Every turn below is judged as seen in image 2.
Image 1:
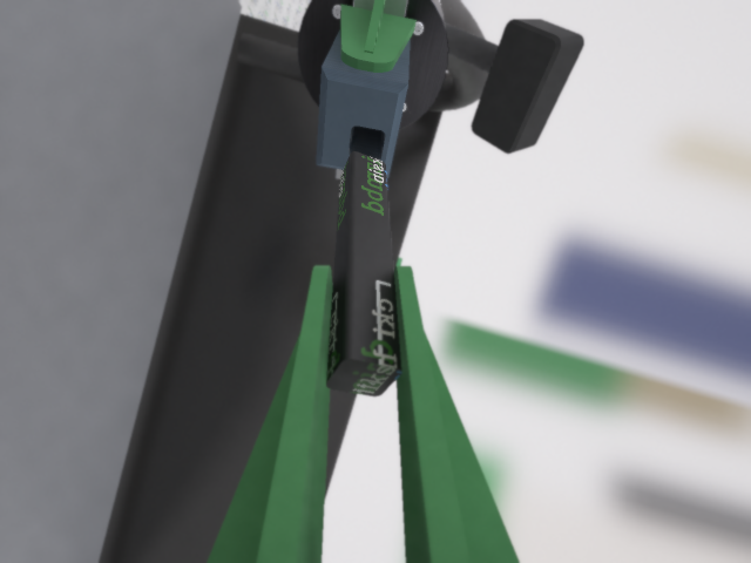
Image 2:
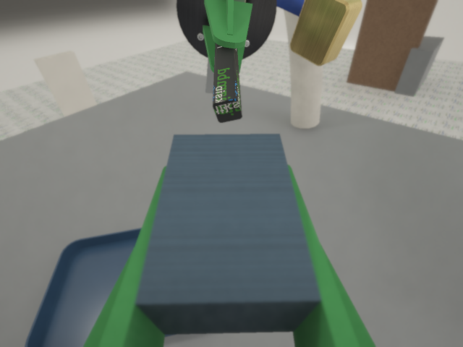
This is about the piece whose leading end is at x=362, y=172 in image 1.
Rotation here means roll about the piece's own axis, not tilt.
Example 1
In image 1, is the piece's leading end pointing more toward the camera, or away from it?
Away
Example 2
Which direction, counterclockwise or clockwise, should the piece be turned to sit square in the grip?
Clockwise
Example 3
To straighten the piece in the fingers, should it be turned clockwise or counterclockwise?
Clockwise
